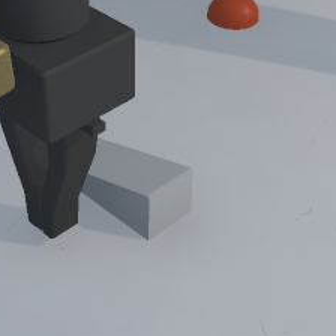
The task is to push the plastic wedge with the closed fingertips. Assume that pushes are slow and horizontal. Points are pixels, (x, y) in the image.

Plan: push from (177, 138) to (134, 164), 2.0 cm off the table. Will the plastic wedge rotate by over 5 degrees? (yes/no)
no

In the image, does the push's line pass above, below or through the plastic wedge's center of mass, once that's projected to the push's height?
Through it

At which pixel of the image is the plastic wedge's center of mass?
(125, 180)

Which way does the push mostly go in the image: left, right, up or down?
left
